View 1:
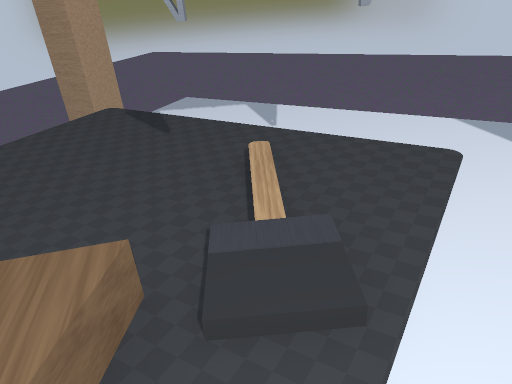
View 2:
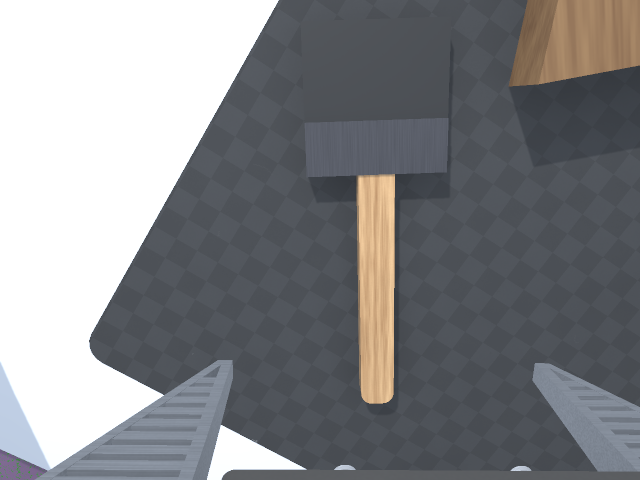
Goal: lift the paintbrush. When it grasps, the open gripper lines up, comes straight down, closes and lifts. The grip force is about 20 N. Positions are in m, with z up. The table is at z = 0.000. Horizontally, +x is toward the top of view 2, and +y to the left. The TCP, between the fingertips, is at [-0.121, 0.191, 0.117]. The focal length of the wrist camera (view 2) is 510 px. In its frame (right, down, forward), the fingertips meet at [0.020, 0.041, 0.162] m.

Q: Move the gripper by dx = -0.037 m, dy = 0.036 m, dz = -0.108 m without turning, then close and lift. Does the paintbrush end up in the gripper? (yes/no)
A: no

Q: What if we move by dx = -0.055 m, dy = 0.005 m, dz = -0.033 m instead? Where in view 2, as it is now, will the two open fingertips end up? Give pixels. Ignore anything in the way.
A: [237, 449] and [472, 450]

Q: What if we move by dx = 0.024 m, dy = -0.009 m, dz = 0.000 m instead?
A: [258, 299] and [570, 303]

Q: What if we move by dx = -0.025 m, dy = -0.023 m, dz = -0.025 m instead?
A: [307, 395] and [559, 397]

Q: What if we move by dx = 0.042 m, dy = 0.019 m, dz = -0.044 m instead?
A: [195, 209] and [447, 214]

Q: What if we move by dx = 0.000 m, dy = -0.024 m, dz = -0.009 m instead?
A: [309, 354] and [592, 357]
